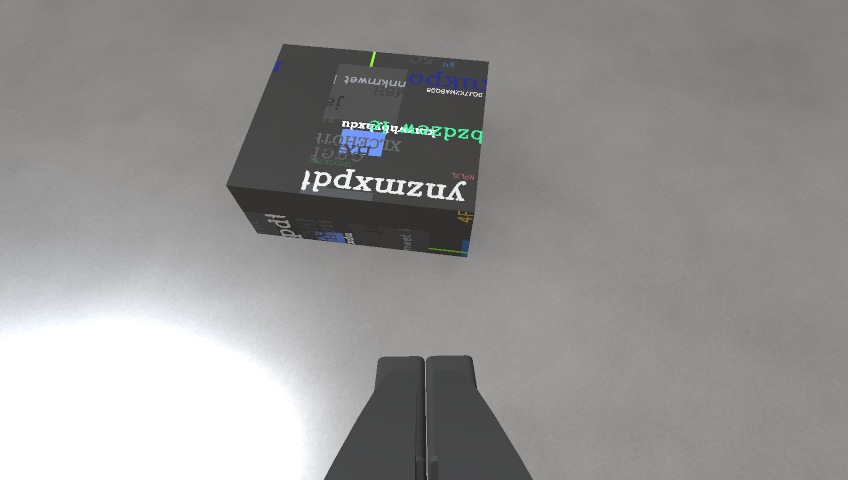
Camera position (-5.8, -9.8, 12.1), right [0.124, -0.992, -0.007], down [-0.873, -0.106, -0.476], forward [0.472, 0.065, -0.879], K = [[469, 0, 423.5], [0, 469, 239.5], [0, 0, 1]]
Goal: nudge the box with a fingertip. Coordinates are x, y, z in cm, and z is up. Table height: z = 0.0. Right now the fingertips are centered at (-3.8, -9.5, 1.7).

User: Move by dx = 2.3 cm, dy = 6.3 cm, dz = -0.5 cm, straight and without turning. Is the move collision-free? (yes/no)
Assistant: yes
